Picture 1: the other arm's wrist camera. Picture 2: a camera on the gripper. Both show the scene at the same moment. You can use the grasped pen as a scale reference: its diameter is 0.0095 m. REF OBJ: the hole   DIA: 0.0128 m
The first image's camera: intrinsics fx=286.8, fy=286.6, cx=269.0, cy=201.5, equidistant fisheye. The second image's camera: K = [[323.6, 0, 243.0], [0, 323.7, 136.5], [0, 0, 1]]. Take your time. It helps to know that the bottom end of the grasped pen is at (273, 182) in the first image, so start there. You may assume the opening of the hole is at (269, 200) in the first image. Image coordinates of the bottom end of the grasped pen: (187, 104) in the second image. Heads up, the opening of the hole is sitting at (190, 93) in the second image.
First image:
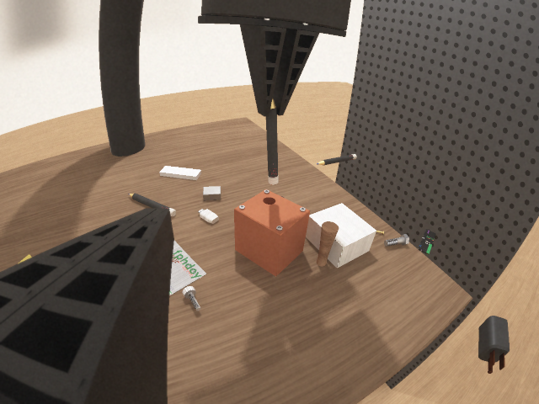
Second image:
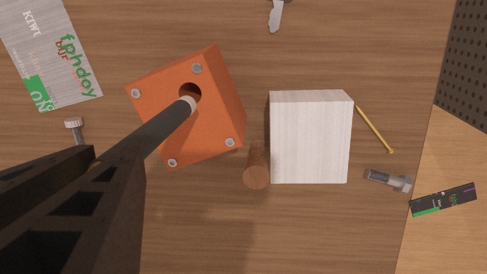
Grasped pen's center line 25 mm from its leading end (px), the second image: (169, 119)
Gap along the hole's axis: 20 mm
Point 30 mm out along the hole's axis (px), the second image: (176, 109)

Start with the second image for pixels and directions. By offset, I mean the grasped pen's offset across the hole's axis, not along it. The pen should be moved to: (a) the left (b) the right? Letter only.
a

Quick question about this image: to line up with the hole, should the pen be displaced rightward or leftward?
It should be displaced leftward.
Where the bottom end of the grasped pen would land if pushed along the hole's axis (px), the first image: (272, 200)
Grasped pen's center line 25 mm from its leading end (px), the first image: (272, 160)
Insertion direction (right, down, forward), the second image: [0.06, -0.37, 0.93]

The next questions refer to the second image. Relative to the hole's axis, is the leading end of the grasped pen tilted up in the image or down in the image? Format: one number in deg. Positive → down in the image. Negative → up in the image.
1.4
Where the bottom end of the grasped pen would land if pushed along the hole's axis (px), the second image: (195, 94)

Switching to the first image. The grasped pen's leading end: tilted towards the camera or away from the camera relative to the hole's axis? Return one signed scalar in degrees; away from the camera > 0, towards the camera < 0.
1.4
